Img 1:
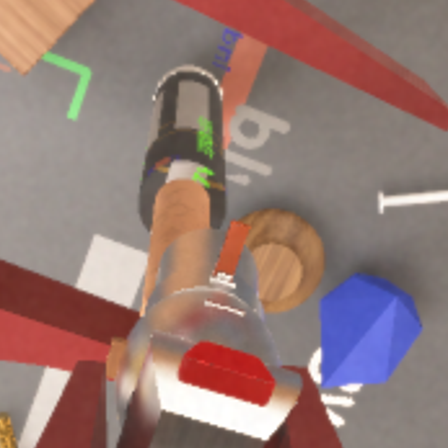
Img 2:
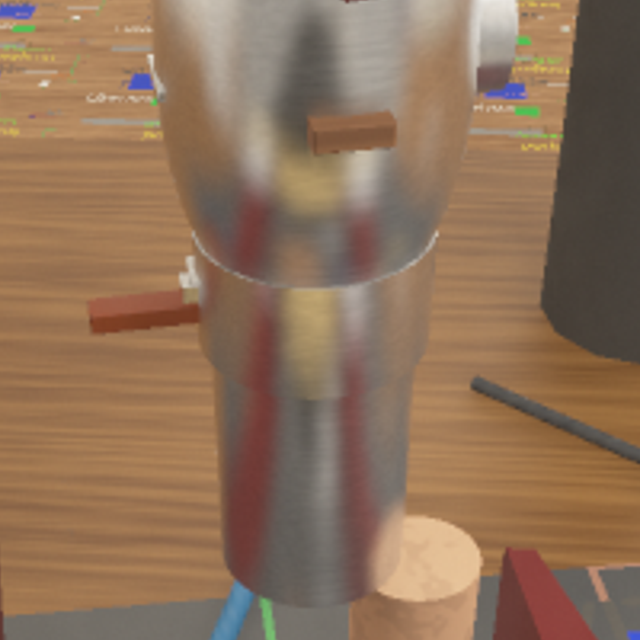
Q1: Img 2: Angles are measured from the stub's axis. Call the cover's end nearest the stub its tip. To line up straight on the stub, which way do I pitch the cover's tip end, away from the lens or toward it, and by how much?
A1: Toward the lens, 2°
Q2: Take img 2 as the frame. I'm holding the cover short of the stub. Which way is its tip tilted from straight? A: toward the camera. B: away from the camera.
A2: B
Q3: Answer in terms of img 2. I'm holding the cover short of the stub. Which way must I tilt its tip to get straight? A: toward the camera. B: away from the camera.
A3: A
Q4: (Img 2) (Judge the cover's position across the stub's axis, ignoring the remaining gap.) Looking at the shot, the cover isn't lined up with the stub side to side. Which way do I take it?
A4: Right
